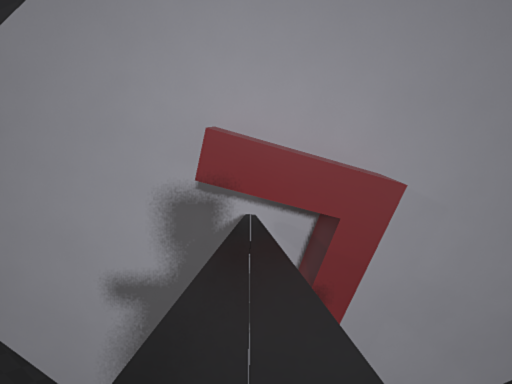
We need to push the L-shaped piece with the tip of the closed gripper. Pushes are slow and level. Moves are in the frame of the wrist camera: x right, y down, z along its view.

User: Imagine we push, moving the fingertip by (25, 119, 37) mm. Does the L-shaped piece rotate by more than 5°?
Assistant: No

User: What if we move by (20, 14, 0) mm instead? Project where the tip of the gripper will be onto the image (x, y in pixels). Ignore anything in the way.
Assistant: (282, 241)

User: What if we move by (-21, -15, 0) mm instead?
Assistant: (216, 194)

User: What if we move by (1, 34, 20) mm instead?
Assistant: (252, 263)

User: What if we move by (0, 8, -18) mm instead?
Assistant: (249, 237)

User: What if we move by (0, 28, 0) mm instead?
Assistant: (250, 264)
